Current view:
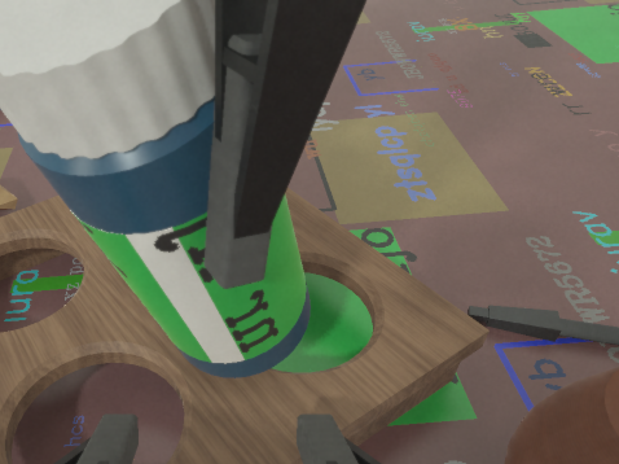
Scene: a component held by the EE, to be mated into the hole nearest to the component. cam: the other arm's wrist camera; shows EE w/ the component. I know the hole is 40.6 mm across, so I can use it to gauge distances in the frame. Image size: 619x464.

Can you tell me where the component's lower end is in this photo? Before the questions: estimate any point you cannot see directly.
(241, 315)
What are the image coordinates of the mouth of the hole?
(296, 306)
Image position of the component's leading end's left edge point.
(183, 320)
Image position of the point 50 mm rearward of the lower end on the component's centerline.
(173, 174)
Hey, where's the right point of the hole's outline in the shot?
(375, 307)
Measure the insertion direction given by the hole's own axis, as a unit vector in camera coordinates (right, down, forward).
[0.06, 0.69, 0.72]
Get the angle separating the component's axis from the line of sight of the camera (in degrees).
31.6°
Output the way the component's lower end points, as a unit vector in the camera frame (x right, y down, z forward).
[0.26, 0.48, 0.84]
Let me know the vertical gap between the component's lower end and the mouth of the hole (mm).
5.7 mm
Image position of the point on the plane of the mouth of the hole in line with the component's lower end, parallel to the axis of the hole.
(241, 331)
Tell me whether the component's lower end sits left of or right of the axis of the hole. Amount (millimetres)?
Left, 14.0 mm
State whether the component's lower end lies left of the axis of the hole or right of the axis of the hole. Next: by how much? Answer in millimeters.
Left, 14.0 mm
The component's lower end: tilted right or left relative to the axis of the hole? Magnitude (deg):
Right, 10.9°
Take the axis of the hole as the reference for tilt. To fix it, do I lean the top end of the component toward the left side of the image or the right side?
Right side
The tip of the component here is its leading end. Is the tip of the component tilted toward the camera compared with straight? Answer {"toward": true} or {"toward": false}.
{"toward": false}
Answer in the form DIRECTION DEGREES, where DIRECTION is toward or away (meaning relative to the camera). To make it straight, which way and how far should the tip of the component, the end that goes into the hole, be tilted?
toward 14.5
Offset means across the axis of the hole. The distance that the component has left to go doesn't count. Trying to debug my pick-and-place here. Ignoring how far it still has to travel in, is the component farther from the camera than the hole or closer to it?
Closer
